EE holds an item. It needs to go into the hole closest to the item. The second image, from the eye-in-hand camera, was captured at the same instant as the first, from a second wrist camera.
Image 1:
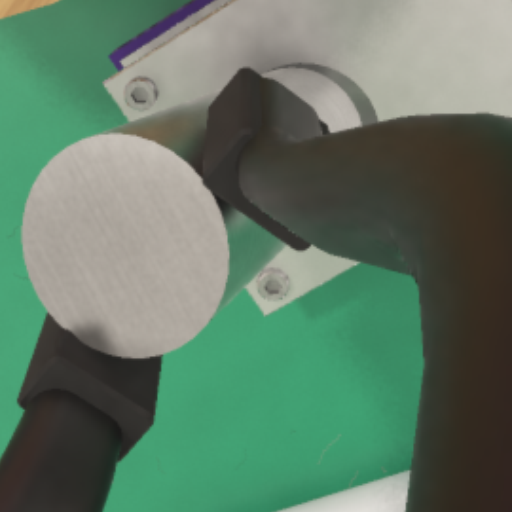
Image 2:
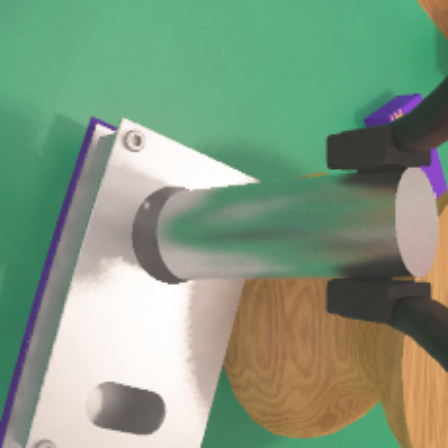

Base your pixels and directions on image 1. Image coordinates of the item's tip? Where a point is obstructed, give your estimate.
[294, 138]
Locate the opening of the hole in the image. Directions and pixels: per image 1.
[302, 137]
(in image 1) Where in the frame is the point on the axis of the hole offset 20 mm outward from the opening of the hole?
[300, 175]
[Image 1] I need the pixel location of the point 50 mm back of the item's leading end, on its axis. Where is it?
[192, 202]
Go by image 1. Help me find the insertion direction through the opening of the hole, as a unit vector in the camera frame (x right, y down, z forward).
[0.05, -0.22, 0.97]
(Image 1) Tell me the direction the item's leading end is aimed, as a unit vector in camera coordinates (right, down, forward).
[0.30, -0.08, 0.95]
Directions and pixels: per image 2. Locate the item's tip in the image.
[188, 235]
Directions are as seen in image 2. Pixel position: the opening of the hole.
[175, 235]
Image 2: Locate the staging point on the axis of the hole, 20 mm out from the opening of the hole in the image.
[213, 236]
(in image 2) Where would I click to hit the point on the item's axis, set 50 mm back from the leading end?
[338, 226]
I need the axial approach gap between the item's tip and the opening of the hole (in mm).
3.9 mm
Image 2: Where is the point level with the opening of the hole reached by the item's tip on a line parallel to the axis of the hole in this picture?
[181, 234]
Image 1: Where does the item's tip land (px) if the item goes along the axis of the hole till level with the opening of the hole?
[294, 131]
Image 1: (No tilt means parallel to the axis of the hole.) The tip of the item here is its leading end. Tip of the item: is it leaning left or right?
Right.
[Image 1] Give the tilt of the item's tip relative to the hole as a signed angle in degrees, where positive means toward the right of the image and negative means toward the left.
+15°
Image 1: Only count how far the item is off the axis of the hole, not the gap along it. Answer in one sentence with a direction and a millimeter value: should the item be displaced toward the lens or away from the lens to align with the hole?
It should be displaced 1.1 mm away from the lens.
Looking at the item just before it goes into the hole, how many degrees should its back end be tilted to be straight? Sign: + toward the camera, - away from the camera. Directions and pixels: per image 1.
-7°
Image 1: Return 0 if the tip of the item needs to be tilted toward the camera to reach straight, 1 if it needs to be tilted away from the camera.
0
